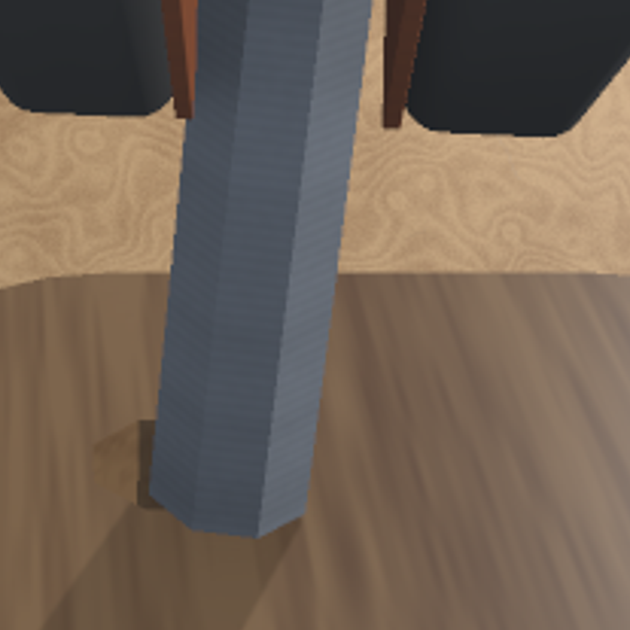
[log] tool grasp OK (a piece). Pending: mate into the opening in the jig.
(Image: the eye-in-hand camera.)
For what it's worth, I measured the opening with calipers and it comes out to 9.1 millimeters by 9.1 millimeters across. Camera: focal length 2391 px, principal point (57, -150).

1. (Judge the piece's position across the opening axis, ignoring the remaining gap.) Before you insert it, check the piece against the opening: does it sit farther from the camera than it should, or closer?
Closer

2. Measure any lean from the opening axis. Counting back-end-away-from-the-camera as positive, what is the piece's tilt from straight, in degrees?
-7 degrees

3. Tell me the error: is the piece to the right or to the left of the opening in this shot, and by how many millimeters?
To the right, 2.7 millimeters

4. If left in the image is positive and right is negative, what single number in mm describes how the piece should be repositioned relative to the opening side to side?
+2.7 mm

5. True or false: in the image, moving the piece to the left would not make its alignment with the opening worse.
True

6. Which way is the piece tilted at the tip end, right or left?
Left

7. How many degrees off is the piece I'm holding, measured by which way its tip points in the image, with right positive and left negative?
-4°
